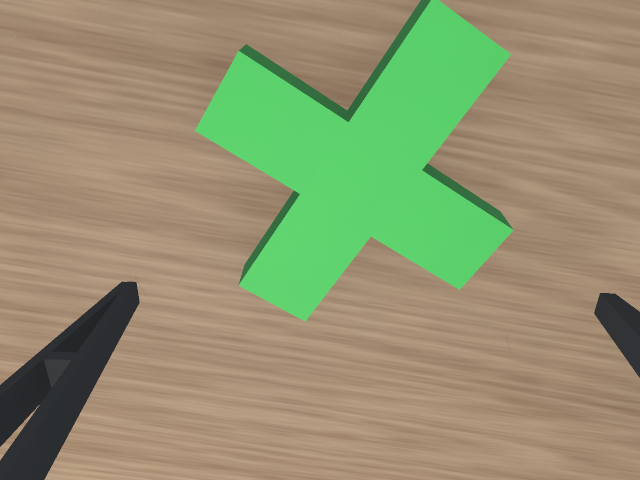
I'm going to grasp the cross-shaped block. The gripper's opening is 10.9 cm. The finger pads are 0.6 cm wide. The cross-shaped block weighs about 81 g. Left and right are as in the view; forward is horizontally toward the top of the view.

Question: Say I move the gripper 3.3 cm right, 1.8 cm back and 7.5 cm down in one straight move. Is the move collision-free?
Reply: No

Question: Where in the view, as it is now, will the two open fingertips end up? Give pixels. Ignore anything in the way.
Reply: (295, 226) and (585, 233)

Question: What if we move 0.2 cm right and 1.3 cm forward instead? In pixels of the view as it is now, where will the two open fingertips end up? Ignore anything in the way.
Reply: (138, 244) and (618, 255)

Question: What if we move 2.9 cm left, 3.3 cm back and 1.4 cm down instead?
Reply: (71, 360) and (446, 370)

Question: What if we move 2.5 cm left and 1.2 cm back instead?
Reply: (44, 333) and (481, 344)

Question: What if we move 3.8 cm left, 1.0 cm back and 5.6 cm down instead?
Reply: (85, 229) and (405, 236)
